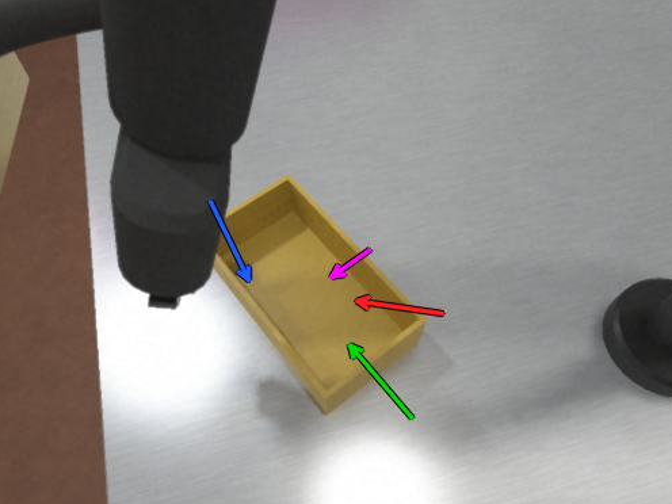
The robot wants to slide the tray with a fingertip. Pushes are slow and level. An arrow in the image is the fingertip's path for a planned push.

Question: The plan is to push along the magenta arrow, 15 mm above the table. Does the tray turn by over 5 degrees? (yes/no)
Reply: no
